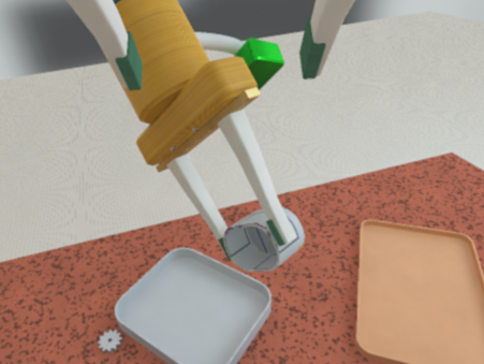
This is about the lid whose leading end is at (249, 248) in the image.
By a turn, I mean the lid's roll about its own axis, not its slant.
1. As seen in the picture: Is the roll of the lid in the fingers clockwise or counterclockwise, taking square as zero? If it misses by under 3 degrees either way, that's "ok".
clockwise
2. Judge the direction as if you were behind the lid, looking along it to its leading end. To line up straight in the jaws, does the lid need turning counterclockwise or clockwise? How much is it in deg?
8.3 degrees clockwise
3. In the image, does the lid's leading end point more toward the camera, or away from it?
toward
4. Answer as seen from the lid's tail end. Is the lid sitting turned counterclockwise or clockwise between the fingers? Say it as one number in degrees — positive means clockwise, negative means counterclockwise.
-8.3
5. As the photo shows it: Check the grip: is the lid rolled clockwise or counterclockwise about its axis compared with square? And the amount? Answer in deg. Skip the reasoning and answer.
8.3 degrees clockwise
